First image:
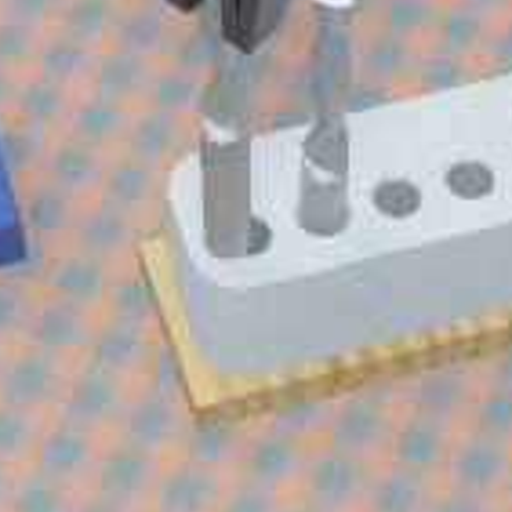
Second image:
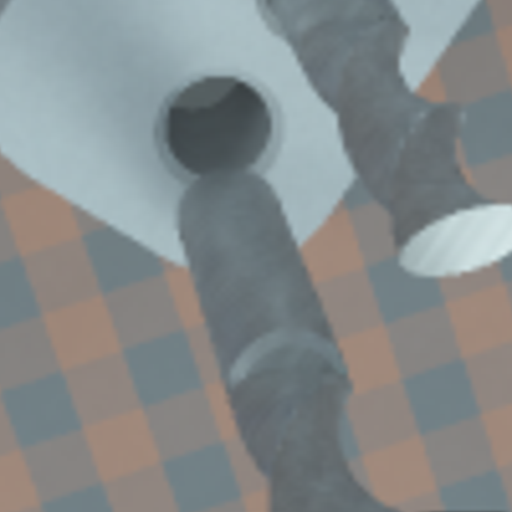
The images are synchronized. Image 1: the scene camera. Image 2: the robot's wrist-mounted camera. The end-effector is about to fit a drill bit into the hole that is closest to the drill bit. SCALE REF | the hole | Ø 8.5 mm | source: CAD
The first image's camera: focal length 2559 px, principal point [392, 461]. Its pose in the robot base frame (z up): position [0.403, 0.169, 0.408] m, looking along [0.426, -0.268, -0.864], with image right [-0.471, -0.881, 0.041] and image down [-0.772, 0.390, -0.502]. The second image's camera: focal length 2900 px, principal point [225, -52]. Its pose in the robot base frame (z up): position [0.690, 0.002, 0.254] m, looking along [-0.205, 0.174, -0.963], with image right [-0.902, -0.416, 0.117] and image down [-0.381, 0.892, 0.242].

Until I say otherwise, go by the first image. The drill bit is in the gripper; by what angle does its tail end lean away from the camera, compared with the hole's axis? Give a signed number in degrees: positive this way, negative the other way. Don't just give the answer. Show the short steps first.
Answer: Leading end at [227, 242]
50 mm back along its center line: [222, 61]
If it were straight, that would be at [223, 59]
The difference has a component of 1.6 px toward the camera
At about 5.01 px/mm, that's 1.6 / 5.01 = 0.3 mm
Its tail end leans asin(0.3 / 50) = 0° that way
Answer: 0
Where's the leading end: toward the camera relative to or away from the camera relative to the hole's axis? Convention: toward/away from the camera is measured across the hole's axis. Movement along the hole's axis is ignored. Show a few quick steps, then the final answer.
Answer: The first image: leading end at [227, 242], hole at [247, 232]
The second image: leading end at [227, 213], hole at [219, 130]
Let g be the gap along the axis, d the offset away from the first image's camera, and s the offset to the right in the first image
s ≈ -3.5 mm
In the first image it looks -1.8 mm out along the axis: 0.58 g + 0.82 d + 0.01 s = -1.8
In the second image it looks 6.3 mm out along the axis: 0.32 g - 0.89 d - 0.32 s = 6.3
Solving: g = 3.4 mm, d = -4.6 mm
Answer: Toward
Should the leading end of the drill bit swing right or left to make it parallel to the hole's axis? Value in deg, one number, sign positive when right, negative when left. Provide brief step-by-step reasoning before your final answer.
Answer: Leading end at [227, 242]
50 mm back along its center line: [222, 61]
If it were straight, that would be at [223, 59]
The difference has a component of 1.2 px left
At about 6.38 px/mm, that's 1.2 / 6.38 = 0.2 mm
Its tail end leans asin(0.2 / 50) = 0° that way
Answer: 0
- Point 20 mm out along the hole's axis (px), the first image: [246, 164]
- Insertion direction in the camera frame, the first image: [-0.04, 0.50, 0.86]
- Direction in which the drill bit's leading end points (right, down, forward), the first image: [-0.04, 0.50, 0.87]
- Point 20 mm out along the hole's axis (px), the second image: [251, 214]
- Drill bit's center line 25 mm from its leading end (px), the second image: [270, 334]
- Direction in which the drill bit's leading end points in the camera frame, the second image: [-0.12, -0.25, 0.96]
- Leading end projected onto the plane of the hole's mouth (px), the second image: [222, 199]
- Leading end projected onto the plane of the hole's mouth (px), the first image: [228, 254]
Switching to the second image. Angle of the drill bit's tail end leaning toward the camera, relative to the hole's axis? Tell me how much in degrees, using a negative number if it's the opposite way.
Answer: 0
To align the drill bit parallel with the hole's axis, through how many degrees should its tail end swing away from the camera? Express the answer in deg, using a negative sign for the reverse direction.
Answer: 0
